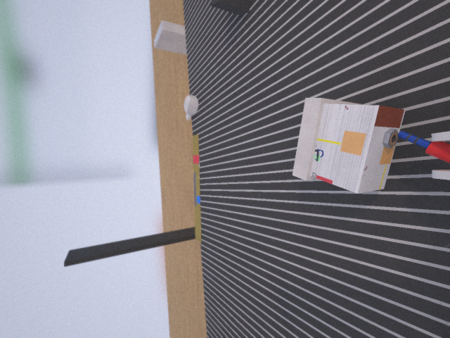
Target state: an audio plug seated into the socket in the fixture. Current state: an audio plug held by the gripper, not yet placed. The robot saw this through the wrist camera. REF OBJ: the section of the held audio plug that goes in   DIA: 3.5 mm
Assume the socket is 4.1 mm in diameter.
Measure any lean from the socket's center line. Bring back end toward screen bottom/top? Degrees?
Toward screen top, 16°

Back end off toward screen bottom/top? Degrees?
Toward screen bottom, 16°

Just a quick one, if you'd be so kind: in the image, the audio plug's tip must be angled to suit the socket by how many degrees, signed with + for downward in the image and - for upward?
+16°

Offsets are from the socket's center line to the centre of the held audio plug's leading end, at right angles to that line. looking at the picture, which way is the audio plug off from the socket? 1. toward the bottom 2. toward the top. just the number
2

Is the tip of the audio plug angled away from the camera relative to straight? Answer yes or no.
no

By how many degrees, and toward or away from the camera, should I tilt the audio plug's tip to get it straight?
5 degrees, away from the camera.

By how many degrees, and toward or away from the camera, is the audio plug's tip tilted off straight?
5 degrees, toward the camera.
